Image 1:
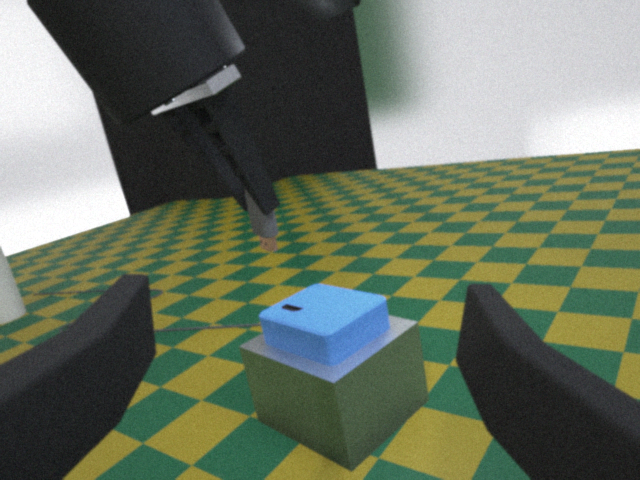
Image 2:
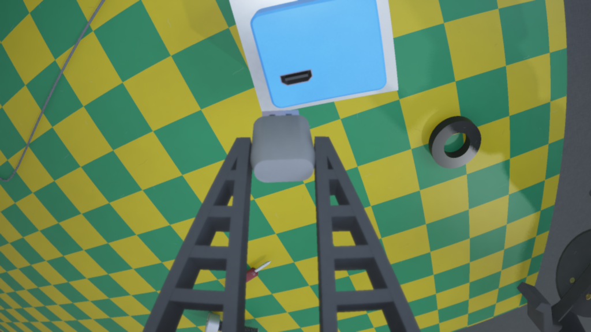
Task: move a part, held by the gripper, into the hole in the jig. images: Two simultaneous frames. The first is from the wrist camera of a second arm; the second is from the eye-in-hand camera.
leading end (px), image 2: (280, 115)
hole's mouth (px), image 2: (296, 77)
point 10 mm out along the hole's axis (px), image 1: (287, 291)
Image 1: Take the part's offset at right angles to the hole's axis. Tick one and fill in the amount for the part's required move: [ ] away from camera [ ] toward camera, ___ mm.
Toward camera, 4.9 mm
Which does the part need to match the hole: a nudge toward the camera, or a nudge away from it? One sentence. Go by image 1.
It needs a nudge toward the camera.
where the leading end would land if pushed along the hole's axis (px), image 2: (282, 83)
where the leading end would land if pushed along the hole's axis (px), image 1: (281, 306)
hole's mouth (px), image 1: (291, 308)
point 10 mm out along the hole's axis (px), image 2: (296, 85)
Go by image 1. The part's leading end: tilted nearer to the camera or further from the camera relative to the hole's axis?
further
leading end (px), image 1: (268, 248)
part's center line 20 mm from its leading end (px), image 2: (281, 141)
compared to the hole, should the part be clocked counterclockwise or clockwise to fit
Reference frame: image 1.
counterclockwise
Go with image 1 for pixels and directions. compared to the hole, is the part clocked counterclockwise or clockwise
clockwise
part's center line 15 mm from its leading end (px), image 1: (263, 223)
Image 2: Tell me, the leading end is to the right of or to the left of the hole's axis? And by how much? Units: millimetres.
6.5 mm left
